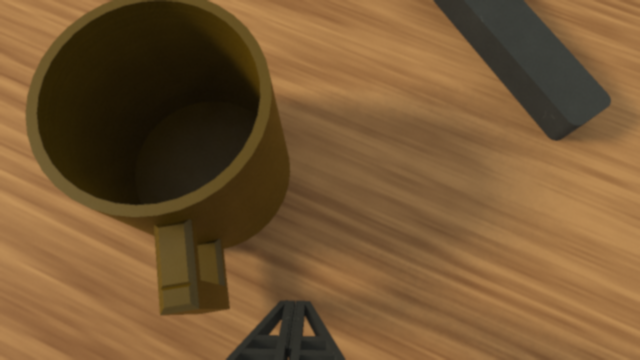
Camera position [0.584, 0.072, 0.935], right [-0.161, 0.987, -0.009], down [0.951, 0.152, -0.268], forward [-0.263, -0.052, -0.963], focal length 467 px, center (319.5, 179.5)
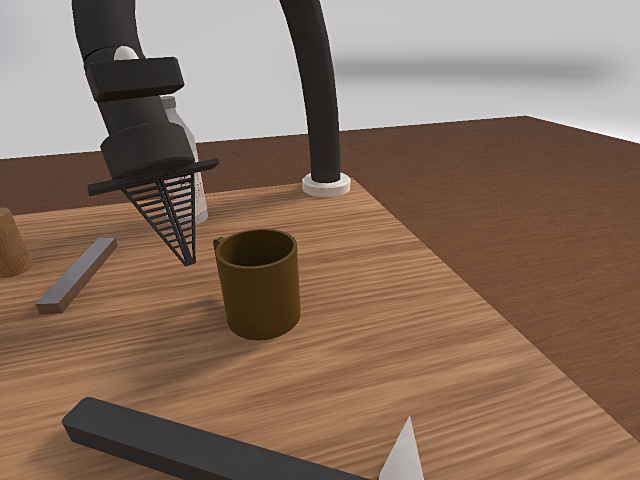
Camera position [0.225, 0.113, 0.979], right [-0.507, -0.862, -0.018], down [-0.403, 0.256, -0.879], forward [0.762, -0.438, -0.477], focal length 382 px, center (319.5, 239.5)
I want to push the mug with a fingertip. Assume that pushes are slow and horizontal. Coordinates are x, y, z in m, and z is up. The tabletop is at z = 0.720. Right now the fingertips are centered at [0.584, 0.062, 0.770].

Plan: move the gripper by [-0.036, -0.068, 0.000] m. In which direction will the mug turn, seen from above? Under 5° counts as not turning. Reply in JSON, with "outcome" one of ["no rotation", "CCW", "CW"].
{"outcome": "CW"}

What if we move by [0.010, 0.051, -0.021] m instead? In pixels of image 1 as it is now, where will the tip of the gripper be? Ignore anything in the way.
[428, 357]

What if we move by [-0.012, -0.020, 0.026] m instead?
[230, 253]

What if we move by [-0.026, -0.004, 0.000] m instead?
[295, 230]
